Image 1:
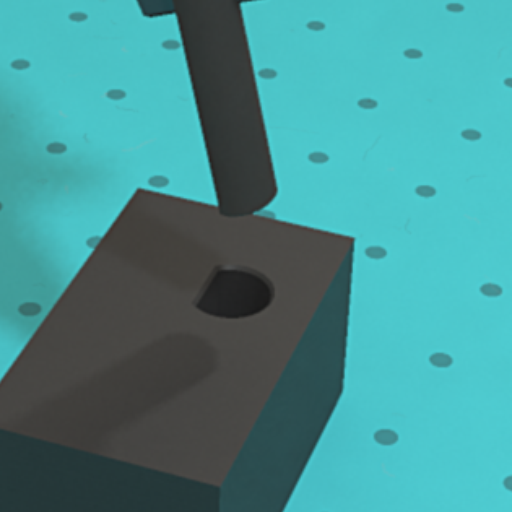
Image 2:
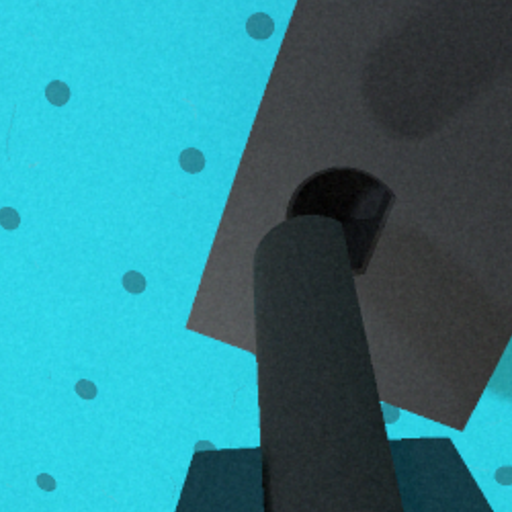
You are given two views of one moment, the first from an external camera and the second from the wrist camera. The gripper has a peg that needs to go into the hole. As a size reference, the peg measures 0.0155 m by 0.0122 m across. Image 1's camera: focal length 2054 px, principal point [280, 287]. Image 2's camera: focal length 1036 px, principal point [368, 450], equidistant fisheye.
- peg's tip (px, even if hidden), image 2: [308, 263]
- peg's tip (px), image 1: [242, 199]
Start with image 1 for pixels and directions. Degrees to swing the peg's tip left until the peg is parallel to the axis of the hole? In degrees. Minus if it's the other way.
+12
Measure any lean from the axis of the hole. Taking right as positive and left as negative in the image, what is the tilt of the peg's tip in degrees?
12°
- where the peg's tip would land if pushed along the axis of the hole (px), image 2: [334, 196]
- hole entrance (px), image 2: [344, 222]
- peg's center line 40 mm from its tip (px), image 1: [205, 27]
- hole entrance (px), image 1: [230, 291]
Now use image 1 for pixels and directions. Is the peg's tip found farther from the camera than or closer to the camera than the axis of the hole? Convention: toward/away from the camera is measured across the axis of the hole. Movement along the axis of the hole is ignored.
closer
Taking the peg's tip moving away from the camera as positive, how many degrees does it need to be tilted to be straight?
4°
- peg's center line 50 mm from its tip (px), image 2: [342, 498]
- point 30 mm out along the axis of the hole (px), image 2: [318, 300]
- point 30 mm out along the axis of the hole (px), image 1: [234, 176]
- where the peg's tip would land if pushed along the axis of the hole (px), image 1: [238, 303]
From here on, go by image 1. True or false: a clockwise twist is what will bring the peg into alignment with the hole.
True
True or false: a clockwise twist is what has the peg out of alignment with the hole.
False
